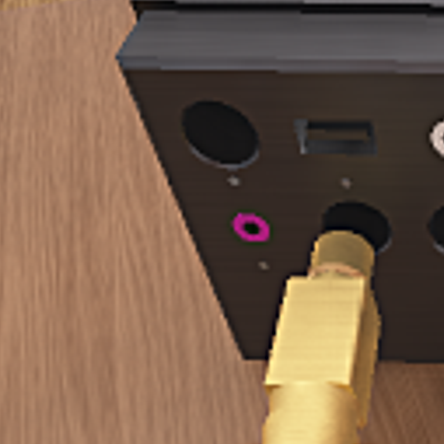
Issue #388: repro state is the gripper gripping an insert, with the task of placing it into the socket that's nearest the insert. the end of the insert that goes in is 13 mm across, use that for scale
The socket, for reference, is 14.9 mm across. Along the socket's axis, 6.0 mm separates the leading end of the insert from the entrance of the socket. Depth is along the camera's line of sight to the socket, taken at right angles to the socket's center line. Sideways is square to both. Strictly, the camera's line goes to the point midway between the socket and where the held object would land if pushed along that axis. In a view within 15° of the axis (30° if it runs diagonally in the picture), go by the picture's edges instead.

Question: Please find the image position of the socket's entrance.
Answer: [356, 230]

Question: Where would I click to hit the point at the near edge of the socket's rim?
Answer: [363, 205]

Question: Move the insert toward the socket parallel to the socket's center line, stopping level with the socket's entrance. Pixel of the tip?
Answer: [349, 233]

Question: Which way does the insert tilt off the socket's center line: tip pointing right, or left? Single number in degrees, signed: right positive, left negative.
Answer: -3

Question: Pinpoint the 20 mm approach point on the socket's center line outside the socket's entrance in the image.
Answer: [341, 291]

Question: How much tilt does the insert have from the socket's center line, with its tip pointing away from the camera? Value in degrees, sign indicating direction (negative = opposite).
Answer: -5

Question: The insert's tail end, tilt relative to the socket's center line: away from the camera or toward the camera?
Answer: away

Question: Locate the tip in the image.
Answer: [345, 250]
